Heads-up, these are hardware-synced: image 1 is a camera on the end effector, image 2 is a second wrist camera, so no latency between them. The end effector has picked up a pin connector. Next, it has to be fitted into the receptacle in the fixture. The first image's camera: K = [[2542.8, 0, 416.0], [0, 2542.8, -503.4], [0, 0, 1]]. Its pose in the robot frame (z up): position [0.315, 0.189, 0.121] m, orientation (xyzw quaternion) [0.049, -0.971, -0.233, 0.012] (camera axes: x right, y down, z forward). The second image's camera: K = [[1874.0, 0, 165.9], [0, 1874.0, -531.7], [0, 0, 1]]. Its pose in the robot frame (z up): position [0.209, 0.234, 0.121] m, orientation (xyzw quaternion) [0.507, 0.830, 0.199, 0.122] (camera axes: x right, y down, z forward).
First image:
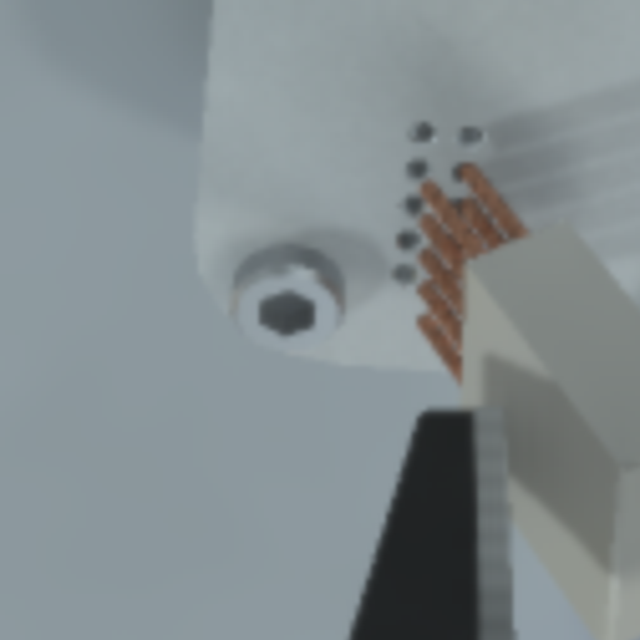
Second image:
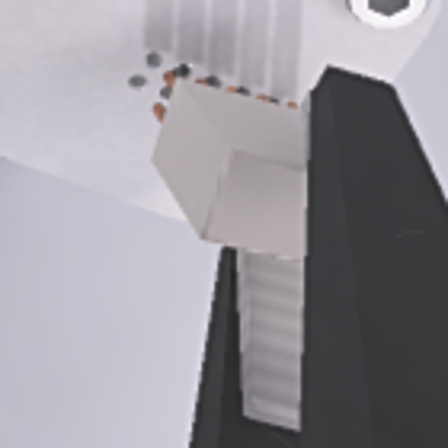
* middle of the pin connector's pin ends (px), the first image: (445, 245)
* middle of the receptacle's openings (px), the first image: (437, 207)
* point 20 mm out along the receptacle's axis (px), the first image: (440, 501)
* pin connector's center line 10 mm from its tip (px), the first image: (542, 374)
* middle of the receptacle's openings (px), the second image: (204, 94)
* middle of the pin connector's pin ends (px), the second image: (225, 108)
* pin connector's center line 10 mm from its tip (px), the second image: (262, 155)
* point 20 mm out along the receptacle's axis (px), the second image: (209, 317)
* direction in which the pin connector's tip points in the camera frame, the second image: [-0.23, 0.00, 0.97]
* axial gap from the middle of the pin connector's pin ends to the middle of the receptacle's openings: 1.3 mm
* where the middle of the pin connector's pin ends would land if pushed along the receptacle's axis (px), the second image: (224, 95)
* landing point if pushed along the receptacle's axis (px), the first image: (445, 228)
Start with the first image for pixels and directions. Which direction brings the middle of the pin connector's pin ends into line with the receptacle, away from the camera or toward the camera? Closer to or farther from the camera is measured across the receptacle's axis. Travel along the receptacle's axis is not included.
toward
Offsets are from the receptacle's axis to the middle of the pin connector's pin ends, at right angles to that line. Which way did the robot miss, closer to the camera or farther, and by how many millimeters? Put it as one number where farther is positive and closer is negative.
+1.5 mm
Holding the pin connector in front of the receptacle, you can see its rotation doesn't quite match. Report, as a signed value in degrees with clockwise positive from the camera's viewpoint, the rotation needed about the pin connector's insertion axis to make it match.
+6 degrees
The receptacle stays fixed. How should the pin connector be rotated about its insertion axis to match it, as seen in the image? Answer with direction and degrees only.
clockwise 6 degrees
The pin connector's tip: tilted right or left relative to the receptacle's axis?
left
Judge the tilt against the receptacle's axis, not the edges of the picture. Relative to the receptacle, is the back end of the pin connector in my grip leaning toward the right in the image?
Yes
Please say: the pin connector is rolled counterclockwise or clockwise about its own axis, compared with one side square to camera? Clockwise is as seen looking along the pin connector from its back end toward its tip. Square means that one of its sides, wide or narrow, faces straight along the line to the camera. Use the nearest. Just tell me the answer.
clockwise
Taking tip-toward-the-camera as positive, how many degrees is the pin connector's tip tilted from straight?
4 degrees
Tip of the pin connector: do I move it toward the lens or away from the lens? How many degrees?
Away from the lens, 4°
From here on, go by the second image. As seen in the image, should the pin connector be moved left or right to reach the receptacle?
Left
